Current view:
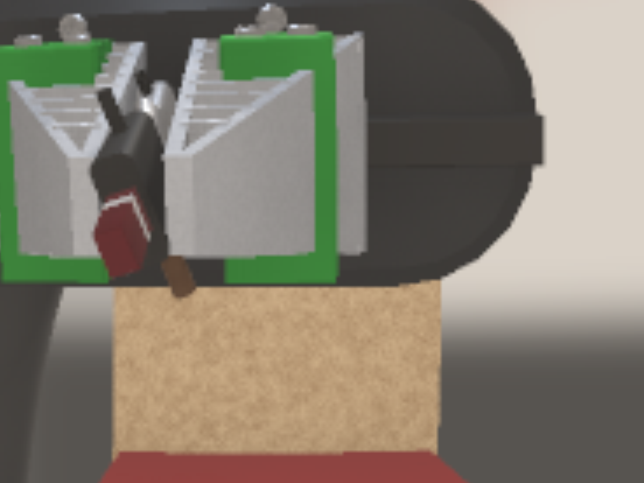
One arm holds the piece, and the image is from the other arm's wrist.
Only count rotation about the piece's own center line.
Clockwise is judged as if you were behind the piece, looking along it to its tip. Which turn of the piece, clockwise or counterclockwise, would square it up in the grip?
counterclockwise
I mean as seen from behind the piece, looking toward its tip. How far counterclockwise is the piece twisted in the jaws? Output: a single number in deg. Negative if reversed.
-18
